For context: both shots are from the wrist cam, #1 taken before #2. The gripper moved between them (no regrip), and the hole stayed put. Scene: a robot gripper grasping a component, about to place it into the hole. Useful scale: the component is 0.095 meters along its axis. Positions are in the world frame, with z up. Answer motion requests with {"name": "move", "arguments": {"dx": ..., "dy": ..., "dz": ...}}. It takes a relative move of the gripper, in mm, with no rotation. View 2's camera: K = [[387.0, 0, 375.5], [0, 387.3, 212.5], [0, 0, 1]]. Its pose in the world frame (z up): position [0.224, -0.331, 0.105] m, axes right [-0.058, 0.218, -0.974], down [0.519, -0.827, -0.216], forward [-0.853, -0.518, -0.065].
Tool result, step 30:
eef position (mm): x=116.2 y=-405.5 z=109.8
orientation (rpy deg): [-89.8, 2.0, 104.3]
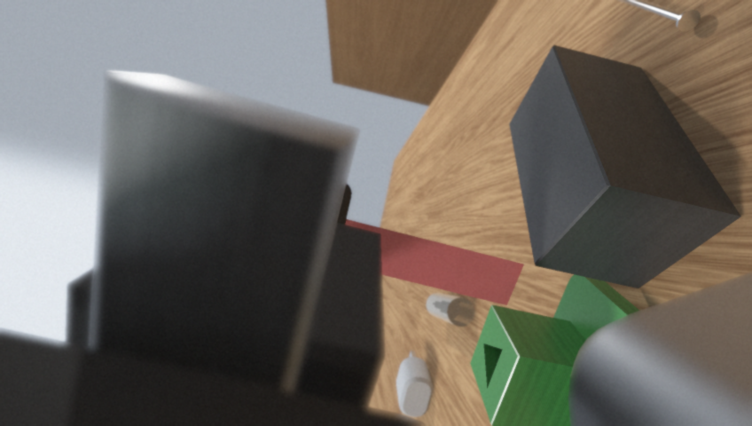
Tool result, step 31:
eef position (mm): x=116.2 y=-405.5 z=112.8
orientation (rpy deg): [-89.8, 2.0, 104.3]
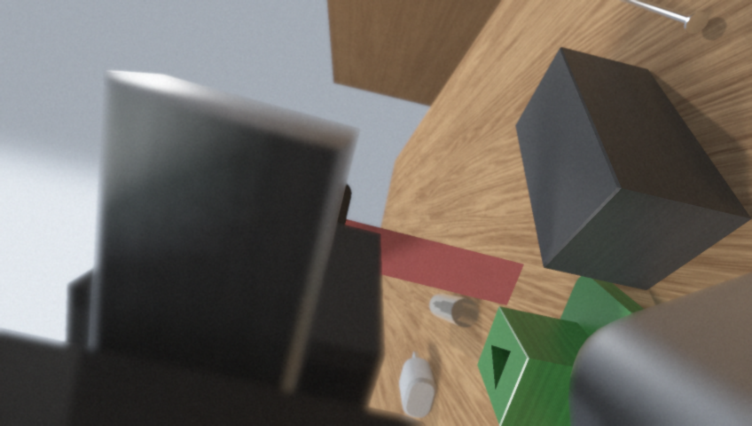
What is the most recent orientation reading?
[-89.8, 2.0, 104.3]
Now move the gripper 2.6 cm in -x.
{"name": "move", "arguments": {"dx": -26.0, "dy": 0.0, "dz": 0.0}}
